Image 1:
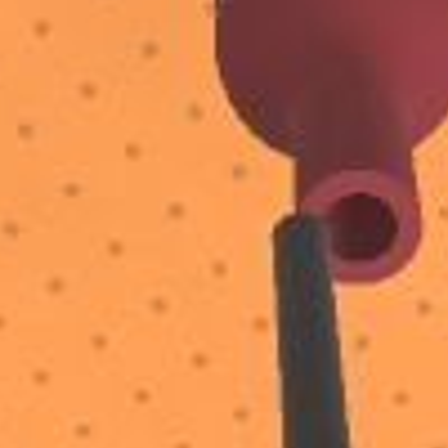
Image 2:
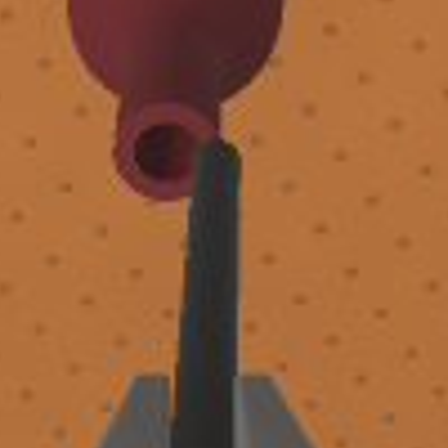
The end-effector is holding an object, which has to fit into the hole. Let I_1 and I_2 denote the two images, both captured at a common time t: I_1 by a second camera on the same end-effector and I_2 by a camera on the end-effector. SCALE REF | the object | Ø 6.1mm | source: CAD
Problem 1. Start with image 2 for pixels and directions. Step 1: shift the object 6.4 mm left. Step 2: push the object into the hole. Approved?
Yes. It's already straight, so go ahead.
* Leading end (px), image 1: (300, 237)
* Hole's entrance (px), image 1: (359, 228)
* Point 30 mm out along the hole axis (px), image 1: (371, 366)
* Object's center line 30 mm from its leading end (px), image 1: (312, 387)
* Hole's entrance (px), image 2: (167, 152)
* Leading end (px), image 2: (217, 161)
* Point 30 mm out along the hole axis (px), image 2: (161, 262)
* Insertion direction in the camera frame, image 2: [0.02, -0.44, 0.90]
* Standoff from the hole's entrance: 2.2 mm
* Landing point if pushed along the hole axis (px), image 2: (217, 154)
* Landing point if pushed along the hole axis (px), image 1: (300, 227)
